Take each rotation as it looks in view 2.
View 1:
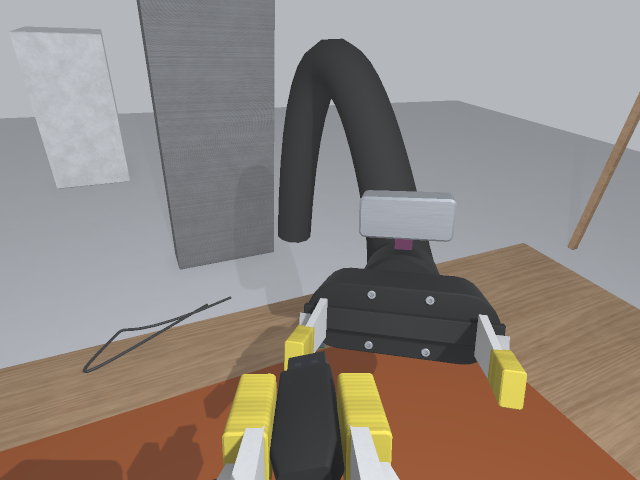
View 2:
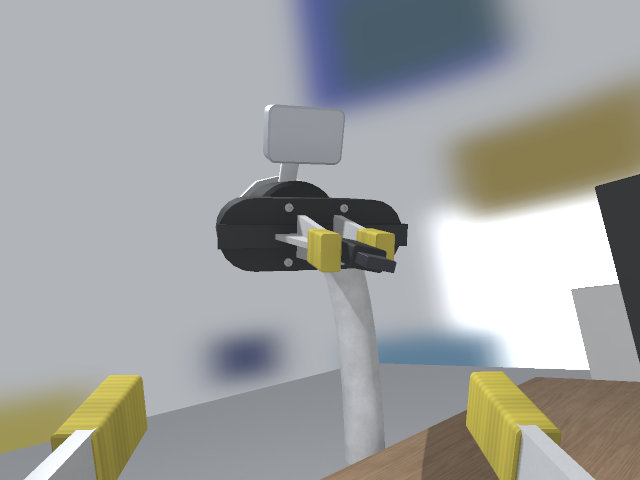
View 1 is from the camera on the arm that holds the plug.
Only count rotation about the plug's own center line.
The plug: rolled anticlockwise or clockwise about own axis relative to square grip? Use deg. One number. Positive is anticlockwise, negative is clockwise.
-12

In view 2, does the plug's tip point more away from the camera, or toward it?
toward

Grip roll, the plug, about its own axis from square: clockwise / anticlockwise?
clockwise
